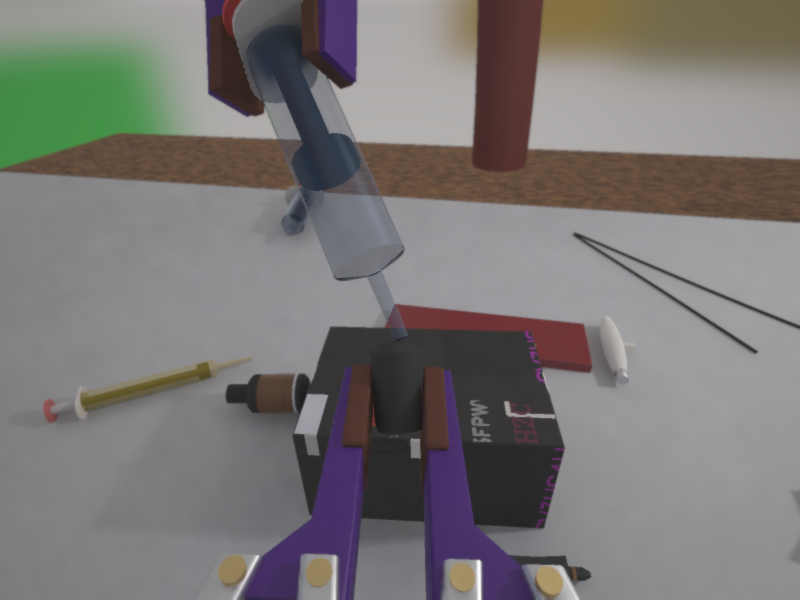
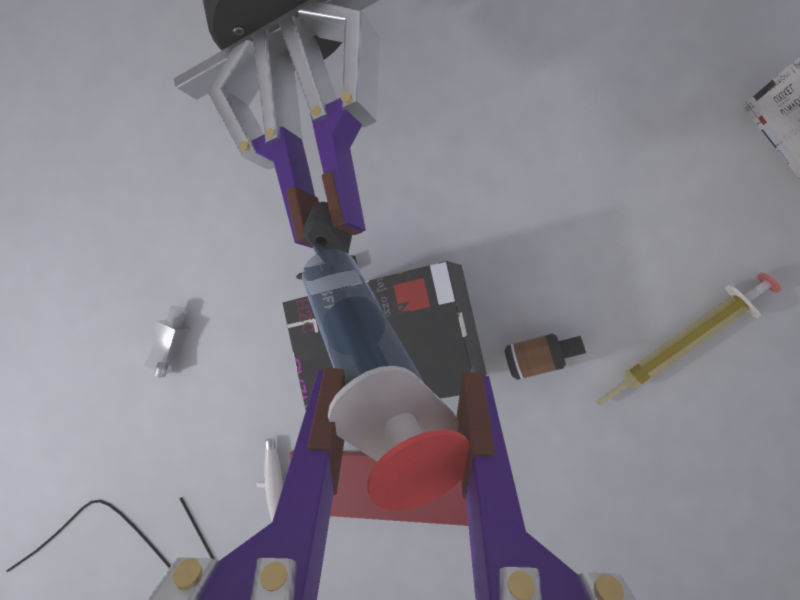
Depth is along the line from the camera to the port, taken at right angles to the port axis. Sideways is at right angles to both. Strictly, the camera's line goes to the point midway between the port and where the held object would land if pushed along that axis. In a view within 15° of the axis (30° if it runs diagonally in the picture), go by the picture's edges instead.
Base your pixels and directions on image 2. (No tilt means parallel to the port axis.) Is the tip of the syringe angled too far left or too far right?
Too far left
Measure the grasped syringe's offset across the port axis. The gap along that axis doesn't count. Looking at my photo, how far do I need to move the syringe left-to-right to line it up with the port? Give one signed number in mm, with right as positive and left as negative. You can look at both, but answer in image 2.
+0.7 mm
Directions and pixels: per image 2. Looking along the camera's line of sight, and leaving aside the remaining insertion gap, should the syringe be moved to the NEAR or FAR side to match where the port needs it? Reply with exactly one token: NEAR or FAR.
NEAR
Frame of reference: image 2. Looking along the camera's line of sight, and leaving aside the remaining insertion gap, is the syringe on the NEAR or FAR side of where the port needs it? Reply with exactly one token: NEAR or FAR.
FAR
